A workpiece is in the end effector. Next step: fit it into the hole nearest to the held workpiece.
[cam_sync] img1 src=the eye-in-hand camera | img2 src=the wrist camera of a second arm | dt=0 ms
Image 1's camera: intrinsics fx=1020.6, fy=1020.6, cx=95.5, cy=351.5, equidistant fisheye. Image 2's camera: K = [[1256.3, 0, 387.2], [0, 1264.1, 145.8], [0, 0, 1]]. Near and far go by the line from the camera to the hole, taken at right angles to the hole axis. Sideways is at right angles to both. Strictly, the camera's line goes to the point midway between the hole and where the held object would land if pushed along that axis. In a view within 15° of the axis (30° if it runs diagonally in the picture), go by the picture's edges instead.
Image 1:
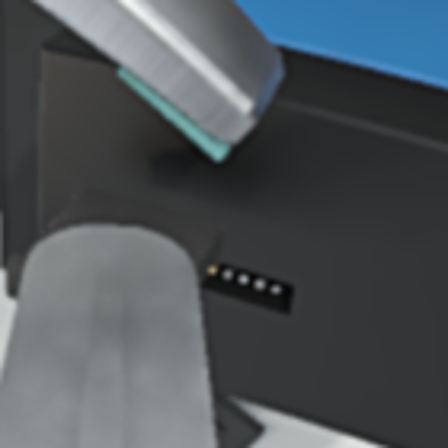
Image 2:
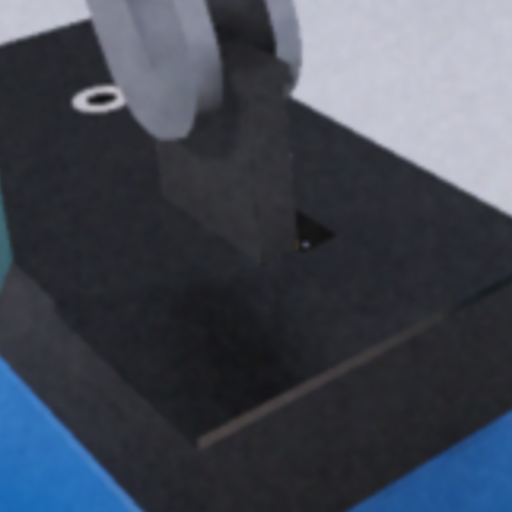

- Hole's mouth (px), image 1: (224, 279)
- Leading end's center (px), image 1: (153, 219)
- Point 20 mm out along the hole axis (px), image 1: (171, 357)
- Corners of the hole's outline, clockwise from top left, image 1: (159, 244), (295, 285), (290, 316), (157, 274)
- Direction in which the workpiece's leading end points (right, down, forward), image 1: [0.42, -0.57, 0.71]
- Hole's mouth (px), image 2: (269, 210)
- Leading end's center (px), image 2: (227, 222)
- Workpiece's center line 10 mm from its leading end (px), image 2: (218, 141)
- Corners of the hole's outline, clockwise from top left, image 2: (205, 186), (240, 172), (338, 235), (301, 252)
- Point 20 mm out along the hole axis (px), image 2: (256, 62)
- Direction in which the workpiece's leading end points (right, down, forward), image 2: [0.04, 0.89, 0.45]
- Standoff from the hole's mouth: 7.1 mm
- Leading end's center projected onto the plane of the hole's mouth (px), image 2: (233, 275)
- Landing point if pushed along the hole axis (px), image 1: (173, 196)
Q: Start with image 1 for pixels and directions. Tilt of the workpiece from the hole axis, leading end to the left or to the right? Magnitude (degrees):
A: Left, 1.2°
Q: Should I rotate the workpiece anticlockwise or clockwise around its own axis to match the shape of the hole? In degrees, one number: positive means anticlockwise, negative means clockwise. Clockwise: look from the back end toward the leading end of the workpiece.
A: 0.0
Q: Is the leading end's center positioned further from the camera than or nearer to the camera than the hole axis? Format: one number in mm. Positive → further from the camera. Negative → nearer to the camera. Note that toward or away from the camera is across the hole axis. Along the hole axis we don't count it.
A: -6.3
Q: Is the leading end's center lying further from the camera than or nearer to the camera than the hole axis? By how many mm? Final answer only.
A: Nearer, 6.3 mm
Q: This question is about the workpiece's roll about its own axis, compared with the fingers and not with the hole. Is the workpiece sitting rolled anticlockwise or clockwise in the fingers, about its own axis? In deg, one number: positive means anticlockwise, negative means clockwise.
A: 0.0
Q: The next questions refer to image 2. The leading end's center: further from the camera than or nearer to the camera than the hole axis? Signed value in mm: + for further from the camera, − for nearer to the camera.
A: -13.7
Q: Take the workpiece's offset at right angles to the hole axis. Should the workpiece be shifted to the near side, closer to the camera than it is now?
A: No
